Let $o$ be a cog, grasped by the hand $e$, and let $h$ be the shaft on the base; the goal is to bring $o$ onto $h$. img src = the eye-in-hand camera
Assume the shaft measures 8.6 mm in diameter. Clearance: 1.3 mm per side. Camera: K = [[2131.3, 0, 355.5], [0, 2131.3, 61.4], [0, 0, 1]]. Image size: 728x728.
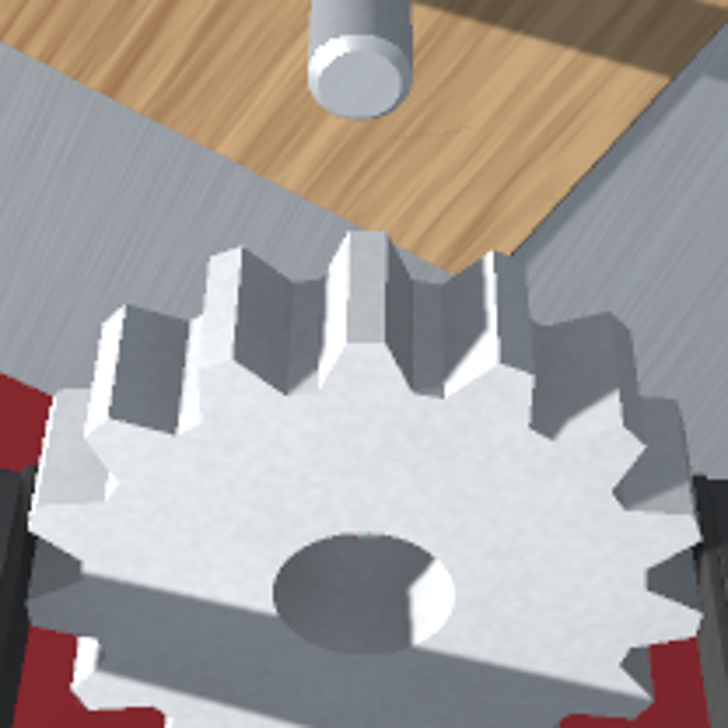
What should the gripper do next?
It's lined up and straight, so guide it straight on.
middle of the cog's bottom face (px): (365, 478)
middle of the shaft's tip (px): (359, 84)
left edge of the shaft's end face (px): (318, 83)
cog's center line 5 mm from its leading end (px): (364, 536)
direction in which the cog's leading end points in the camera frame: [0.02, -0.58, 0.82]
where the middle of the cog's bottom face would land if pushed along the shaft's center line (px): (370, 93)
